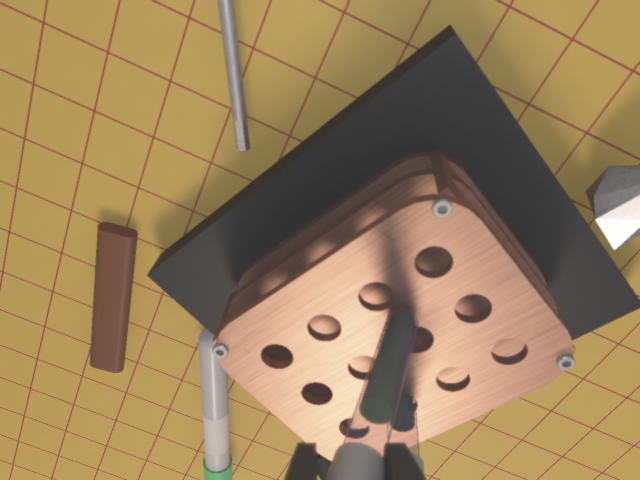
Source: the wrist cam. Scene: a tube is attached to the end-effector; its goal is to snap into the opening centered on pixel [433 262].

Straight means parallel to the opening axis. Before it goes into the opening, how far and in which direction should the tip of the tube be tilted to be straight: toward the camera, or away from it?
5° toward the camera

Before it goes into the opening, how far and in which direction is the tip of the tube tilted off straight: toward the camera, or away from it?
5° away from the camera

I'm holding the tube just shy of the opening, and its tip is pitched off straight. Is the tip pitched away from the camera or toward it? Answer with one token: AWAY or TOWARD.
AWAY

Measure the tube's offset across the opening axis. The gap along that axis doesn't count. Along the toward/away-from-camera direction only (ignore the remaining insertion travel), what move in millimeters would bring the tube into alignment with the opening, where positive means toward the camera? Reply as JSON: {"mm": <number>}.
{"mm": 17}

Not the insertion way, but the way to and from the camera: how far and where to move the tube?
17 mm closer to the camera

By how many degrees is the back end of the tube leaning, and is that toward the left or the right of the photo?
11°, toward the left.

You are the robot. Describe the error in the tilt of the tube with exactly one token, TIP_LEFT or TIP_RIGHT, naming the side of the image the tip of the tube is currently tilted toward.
TIP_RIGHT

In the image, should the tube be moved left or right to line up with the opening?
Right

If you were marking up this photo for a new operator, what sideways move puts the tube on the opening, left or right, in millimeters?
Right, 10 mm
